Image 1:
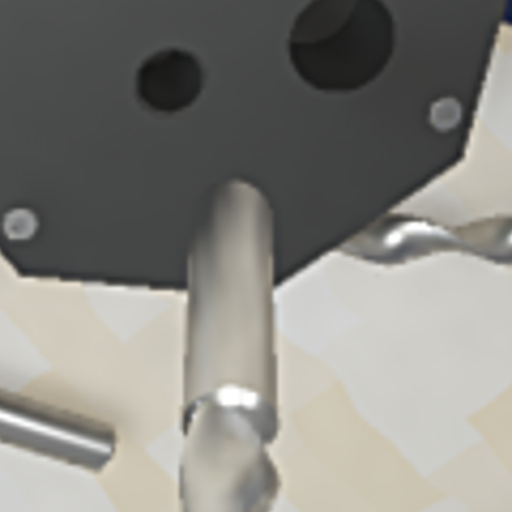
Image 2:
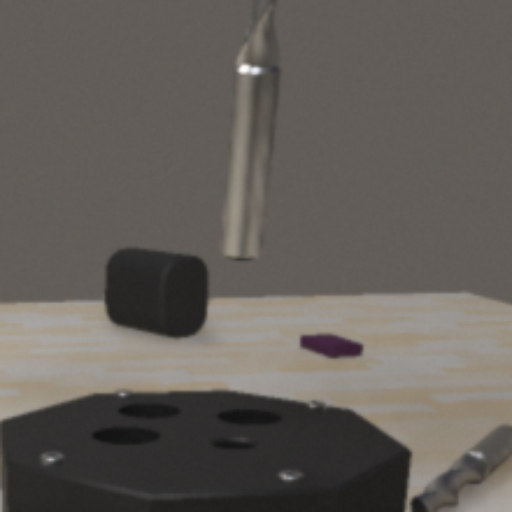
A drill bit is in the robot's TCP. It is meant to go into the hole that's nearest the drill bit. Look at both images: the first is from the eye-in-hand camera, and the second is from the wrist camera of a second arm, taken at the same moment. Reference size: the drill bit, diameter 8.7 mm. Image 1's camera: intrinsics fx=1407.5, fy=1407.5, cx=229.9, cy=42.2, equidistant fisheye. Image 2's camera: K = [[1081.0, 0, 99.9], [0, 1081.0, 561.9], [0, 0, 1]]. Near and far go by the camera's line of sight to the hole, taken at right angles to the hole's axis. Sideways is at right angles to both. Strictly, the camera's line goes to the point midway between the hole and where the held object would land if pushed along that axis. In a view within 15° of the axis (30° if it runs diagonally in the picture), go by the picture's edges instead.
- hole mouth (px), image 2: (234, 443)
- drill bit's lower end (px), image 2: (240, 255)
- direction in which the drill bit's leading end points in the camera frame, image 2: [-0.02, 0.83, 0.56]
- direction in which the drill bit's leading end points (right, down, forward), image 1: [0.00, -0.45, 0.89]
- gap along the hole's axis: 0.039 m
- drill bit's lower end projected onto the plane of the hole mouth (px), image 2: (231, 442)
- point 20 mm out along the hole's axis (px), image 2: (238, 350)
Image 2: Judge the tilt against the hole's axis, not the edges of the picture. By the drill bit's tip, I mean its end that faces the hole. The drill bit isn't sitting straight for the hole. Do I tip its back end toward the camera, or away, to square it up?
Away
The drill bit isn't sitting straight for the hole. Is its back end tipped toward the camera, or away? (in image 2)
Toward
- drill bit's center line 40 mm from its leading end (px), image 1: (230, 463)
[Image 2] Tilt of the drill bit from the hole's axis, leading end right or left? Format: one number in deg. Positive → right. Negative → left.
-2
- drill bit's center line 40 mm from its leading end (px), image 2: (260, 39)
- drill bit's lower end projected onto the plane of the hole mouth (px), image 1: (174, 78)
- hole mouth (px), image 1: (171, 84)
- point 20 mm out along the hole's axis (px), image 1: (197, 144)
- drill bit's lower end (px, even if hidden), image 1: (230, 210)
